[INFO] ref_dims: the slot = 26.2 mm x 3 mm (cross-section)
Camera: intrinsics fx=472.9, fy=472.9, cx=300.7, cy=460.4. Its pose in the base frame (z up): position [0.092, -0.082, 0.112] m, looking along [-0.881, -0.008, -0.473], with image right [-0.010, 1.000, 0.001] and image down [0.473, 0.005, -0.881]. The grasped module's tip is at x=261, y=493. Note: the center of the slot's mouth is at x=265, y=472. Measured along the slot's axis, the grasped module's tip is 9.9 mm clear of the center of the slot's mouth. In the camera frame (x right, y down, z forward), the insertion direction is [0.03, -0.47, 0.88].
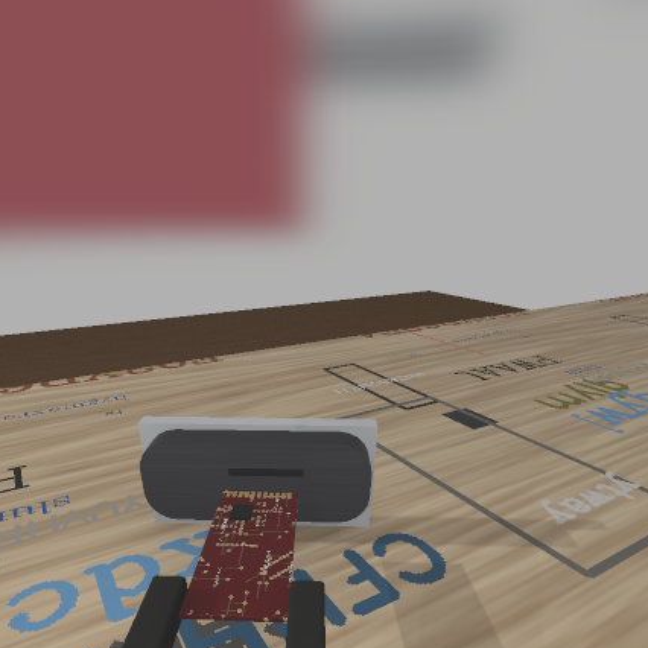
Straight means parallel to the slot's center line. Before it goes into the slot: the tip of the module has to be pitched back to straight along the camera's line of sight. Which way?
Toward the lens
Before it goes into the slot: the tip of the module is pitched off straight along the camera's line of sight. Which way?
Away from the lens
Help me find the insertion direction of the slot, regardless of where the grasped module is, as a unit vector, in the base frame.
[-1.00, 0.02, 0.00]
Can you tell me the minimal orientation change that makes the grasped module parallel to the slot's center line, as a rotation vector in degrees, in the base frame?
[0, 2, 0]
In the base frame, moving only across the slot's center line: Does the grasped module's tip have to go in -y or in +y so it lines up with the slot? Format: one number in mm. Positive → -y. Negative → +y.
-1
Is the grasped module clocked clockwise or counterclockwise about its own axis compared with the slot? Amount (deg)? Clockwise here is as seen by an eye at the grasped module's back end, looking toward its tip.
1 deg clockwise
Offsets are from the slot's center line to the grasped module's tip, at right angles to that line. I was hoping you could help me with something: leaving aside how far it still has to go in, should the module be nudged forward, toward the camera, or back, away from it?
forward
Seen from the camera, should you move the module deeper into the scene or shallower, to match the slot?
Shallower
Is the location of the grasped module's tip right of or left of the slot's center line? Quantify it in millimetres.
0 mm
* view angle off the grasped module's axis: 31 deg
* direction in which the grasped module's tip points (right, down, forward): [0.04, -0.44, 0.89]
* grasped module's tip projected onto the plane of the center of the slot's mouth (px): x=264, y=478
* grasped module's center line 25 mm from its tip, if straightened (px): x=251, y=540
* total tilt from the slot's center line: 2 deg
